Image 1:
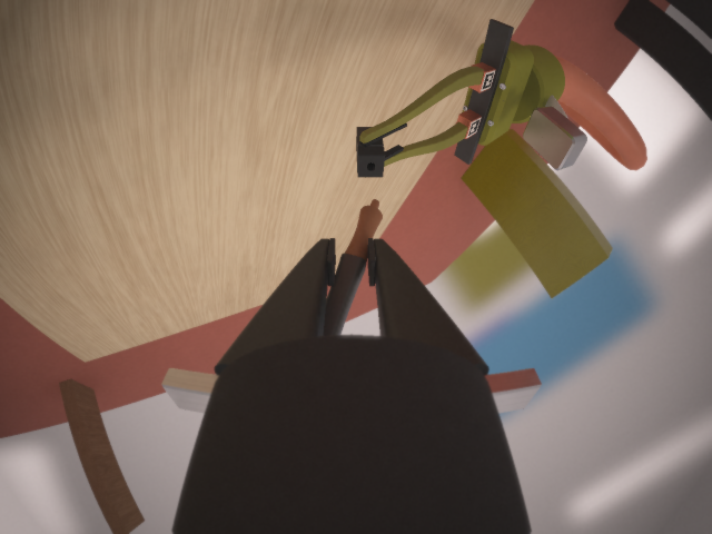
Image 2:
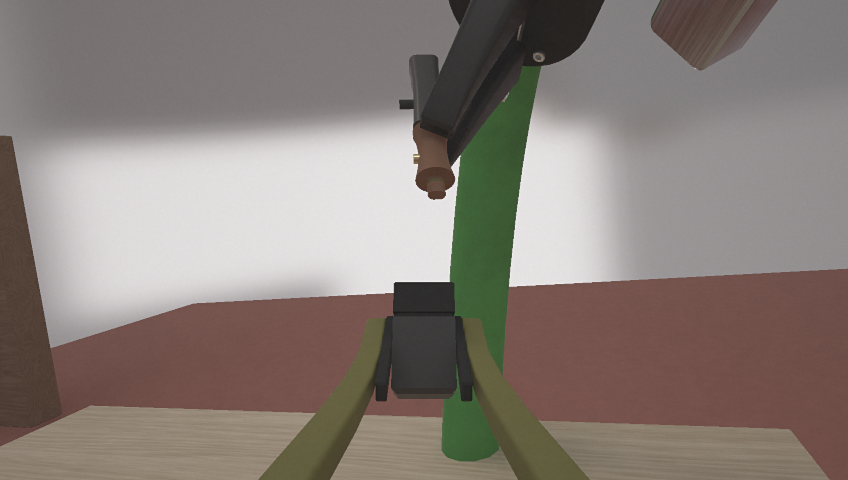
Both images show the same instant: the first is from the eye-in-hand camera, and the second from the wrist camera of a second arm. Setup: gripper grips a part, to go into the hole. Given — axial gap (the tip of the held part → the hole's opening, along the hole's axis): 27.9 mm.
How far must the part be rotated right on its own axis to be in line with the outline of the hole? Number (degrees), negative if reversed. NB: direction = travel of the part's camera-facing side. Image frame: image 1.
2
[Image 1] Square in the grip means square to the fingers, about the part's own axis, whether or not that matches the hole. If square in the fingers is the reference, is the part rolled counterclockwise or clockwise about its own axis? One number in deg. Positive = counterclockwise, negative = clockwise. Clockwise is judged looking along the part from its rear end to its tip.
2
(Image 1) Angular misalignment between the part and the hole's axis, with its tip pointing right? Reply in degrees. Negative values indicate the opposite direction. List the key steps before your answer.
Tip at x=375, y=203
50 mm back along its center line: x=336, y=308
If it were straight, that would be at x=384, y=312
The difference has a component of 48.1 px left
At about 2.85 px/mm, that's 48.1 / 2.85 = 16.9 mm
Its rear end leans asin(16.9 / 50) = 20° that way, so its tip points right
Final answer: 20
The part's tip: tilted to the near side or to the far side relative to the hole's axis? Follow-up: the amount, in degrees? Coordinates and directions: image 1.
1 degree to the near side
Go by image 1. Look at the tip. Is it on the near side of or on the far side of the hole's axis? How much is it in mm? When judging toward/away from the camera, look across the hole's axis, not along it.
3.6 mm to the near side
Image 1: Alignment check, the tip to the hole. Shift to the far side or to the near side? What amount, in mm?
3.6 mm to the far side
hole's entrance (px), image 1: x=371, y=166
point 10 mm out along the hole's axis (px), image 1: x=372, y=180
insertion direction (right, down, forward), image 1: [-0.02, -0.85, 0.53]
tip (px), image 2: x=436, y=195
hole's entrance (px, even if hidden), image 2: x=424, y=289
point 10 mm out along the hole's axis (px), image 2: x=424, y=254
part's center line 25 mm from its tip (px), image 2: x=431, y=142
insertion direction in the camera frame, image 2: [0.00, 0.92, -0.40]
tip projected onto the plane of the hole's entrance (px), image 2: x=437, y=289
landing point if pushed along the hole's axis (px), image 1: x=371, y=161
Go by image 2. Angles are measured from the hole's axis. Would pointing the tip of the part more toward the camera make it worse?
Yes
